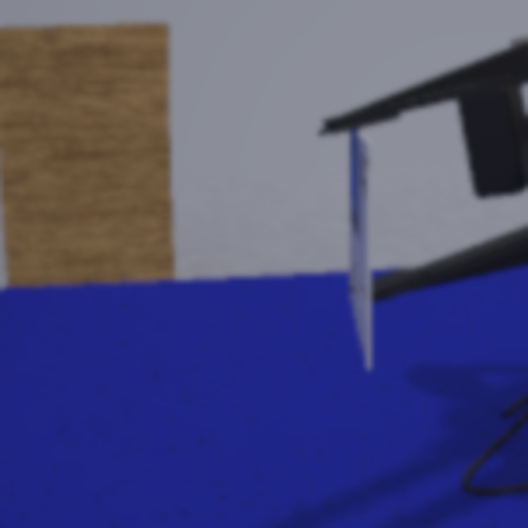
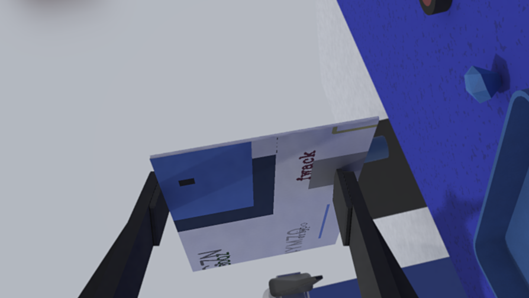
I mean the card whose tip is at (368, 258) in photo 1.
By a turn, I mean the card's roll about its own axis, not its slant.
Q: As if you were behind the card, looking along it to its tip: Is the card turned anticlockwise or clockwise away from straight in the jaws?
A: Anticlockwise
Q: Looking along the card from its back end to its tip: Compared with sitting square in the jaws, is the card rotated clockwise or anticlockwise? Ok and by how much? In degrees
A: 11° anticlockwise
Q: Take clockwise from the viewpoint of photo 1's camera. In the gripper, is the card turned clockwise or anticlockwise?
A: Clockwise
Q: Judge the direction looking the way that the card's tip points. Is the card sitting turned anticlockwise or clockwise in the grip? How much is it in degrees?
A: 11° anticlockwise
